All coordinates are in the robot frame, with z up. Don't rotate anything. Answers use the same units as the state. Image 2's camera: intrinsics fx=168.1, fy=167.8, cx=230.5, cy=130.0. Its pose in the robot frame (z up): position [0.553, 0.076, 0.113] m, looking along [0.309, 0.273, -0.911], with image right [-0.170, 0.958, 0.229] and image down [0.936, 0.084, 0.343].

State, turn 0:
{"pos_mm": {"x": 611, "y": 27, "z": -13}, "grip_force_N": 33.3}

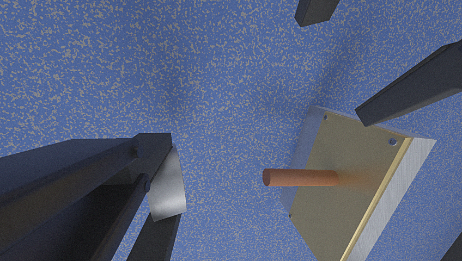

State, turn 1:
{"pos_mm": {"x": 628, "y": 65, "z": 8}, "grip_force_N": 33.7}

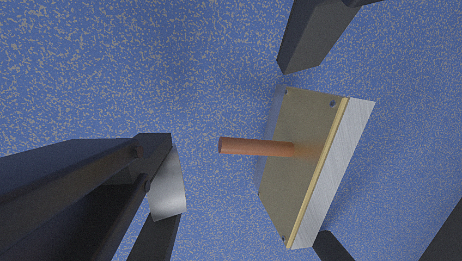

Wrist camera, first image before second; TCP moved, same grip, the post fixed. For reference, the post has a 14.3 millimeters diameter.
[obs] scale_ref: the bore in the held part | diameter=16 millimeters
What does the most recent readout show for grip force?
33.7 N
